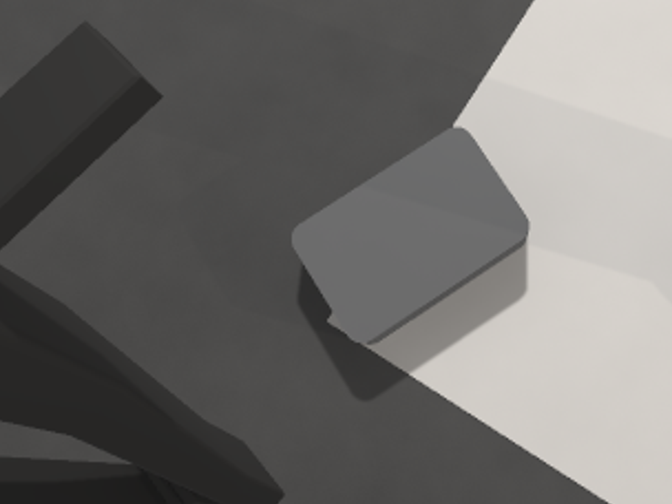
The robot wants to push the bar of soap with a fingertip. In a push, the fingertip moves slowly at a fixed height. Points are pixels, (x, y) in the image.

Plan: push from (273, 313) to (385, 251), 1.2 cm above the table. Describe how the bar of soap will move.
It slides along with almost no turn.
